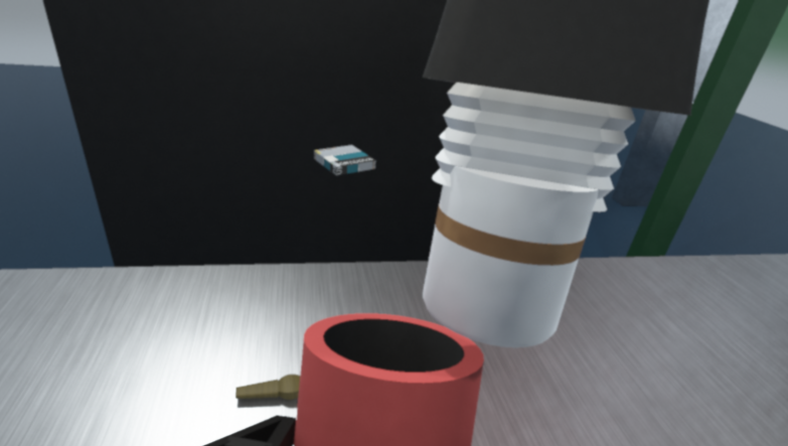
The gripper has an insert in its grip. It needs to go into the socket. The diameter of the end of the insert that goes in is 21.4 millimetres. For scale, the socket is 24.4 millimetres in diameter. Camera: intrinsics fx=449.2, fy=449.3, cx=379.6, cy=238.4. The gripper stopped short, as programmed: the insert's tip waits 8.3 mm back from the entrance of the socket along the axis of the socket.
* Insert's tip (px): (486, 311)
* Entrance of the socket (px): (393, 341)
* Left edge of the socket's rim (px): (326, 330)
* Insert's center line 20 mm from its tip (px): (516, 191)
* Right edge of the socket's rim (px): (464, 353)
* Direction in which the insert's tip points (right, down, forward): [-0.13, 0.93, 0.34]
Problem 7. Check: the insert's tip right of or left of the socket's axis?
Right
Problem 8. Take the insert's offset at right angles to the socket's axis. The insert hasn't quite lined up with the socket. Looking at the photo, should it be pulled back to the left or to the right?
It should be pulled back to the left.
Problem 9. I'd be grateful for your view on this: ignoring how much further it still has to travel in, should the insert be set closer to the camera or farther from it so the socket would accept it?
farther
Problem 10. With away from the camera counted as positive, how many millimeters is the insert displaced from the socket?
-1.8 mm
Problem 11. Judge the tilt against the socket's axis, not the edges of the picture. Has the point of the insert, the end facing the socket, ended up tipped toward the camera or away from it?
Away from it
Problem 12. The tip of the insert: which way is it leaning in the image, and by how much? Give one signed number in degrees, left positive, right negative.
4°
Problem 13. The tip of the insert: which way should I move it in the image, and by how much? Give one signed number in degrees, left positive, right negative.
-4°
